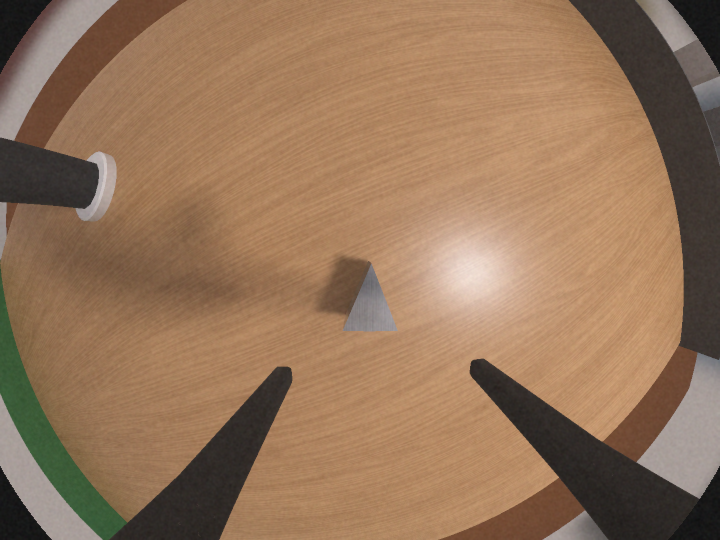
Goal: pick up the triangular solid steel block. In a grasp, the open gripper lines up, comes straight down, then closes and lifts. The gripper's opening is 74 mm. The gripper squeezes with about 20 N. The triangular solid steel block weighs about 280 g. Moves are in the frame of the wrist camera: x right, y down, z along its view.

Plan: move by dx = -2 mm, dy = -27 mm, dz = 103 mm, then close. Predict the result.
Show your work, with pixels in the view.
Open fingertips: (321, 289) and (415, 288)
Their height above the table: 10 mm
Way in: clear.
The fingers overlap it by 33 mm from their tips.
Width at the pads: 19 mm
Once gripped, the pads press on it about 20° from head-on.
Weight: about 280 g
Center of mass: (369, 302), 8 mm horizontally from the middle of where it's gripped
The pads can hold that.
Answer: It's held firmly, and lifts cleanly.

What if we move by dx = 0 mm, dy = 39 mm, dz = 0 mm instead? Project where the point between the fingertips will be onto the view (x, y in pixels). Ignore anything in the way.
(381, 449)

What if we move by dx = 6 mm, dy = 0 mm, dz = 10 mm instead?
(396, 365)
